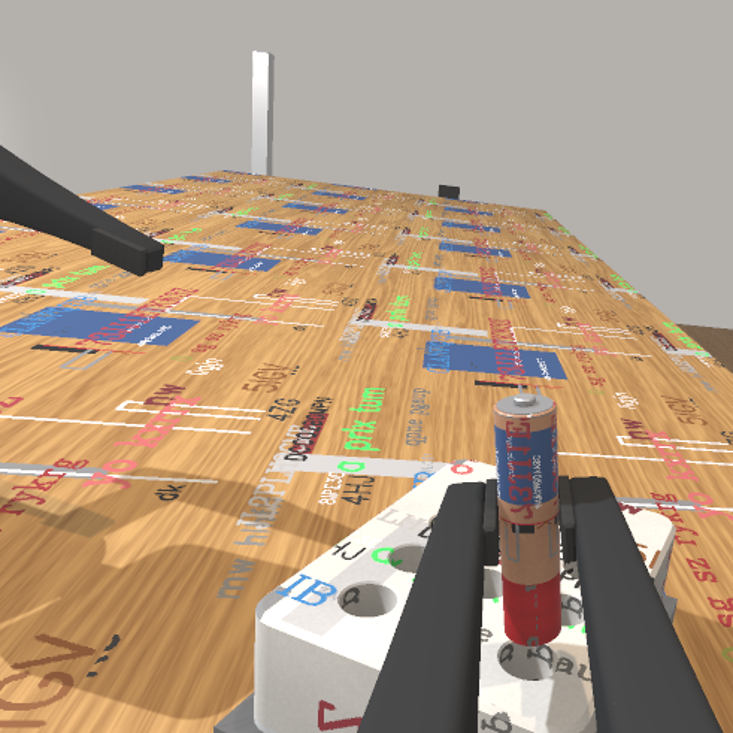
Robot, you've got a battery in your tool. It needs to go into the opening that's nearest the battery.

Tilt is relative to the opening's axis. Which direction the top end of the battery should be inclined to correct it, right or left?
It should be inclined to the right.

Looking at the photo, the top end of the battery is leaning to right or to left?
left

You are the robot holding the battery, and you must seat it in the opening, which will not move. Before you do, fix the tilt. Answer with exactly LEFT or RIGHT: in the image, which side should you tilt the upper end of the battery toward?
RIGHT
